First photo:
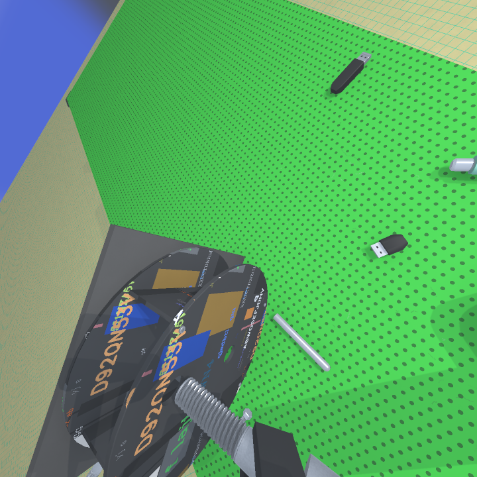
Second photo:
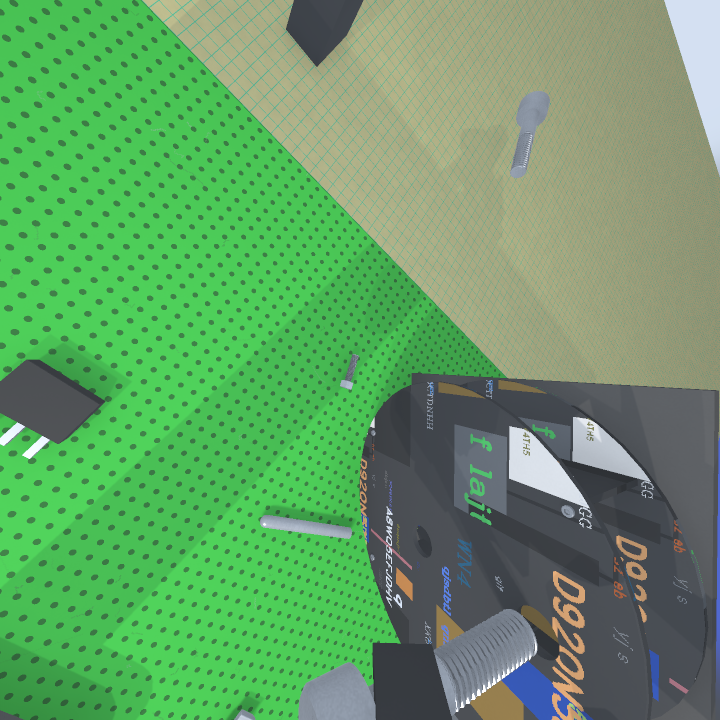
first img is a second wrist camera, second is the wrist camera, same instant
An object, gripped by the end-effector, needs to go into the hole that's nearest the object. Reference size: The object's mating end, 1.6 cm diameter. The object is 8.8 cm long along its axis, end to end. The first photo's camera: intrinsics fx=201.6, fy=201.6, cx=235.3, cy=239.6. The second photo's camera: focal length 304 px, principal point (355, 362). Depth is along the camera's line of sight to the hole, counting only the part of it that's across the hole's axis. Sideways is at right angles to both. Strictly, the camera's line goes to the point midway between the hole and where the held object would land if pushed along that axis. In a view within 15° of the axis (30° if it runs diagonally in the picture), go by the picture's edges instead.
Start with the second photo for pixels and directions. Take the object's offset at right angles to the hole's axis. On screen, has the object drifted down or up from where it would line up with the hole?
Up
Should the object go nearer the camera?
Yes
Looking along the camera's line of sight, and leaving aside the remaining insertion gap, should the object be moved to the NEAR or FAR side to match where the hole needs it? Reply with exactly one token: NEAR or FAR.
NEAR
